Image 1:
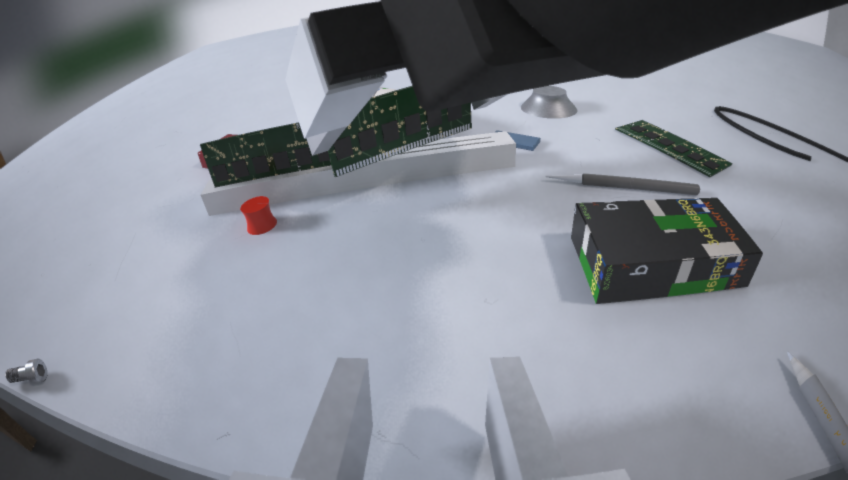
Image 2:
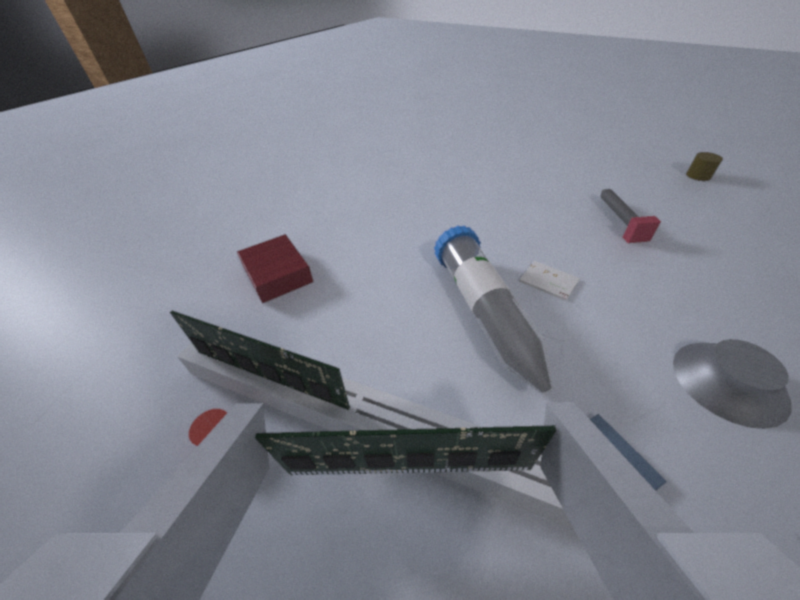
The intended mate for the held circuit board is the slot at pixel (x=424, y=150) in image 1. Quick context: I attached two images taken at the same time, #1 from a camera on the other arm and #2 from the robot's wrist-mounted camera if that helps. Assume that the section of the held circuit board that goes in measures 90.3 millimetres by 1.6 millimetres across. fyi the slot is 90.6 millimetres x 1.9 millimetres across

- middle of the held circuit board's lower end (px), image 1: [407, 150]
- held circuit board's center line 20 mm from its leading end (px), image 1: [403, 118]
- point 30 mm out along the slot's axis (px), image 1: [420, 105]
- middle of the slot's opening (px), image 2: [451, 446]
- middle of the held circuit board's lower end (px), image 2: [408, 470]
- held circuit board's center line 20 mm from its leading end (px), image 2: [405, 452]
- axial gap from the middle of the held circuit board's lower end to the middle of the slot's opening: 10.4 mm
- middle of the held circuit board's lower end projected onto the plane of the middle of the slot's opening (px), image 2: [408, 480]
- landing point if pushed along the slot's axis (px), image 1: [409, 166]
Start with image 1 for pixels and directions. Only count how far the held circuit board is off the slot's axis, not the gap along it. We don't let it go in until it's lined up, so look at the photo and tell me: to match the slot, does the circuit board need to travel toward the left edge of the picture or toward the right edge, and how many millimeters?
Toward the right edge, 10.5 mm
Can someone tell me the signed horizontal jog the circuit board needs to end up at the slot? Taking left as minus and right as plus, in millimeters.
+10.5 mm
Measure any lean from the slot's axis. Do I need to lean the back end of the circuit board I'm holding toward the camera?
No.
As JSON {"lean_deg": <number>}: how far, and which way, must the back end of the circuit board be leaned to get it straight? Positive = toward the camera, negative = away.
{"lean_deg": -3.1}
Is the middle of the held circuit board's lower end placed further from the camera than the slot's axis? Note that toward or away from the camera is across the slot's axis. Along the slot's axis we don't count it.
no
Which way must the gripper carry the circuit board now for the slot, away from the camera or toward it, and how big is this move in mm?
Away from the camera, 19.9 mm.
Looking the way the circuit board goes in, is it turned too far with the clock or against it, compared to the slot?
Against it
